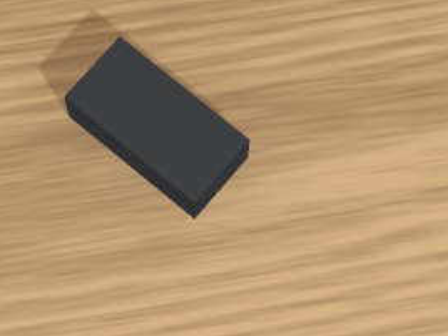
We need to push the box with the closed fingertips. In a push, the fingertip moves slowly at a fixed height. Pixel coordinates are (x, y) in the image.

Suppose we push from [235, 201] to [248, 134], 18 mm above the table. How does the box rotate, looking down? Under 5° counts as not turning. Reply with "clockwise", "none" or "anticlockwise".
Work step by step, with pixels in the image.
In the image, it goes mostly up.
The center of mass is at [157, 127]. Projected to the push's height, it's at [156, 123].
The push's line passes right of the center of mass.
Pushing up, right of the center of mass, turns it counterclockwise.
Answer: anticlockwise
